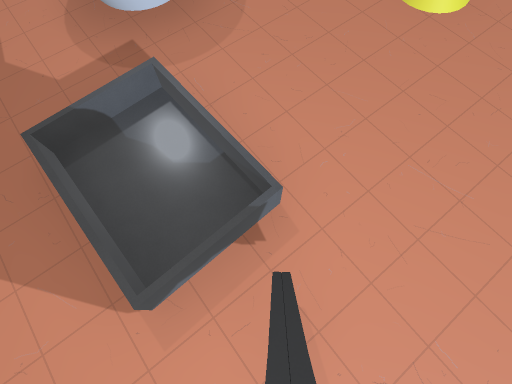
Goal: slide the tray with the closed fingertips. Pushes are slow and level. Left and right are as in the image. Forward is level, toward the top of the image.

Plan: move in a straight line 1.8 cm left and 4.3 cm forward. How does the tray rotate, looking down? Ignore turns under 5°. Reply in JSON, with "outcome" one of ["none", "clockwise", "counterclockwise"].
{"outcome": "counterclockwise"}

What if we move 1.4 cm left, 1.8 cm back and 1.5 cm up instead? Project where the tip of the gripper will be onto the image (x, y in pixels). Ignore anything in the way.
(249, 320)

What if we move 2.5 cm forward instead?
(279, 224)

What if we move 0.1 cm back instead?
(280, 279)

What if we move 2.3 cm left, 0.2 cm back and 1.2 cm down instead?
(233, 284)

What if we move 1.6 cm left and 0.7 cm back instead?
(246, 293)
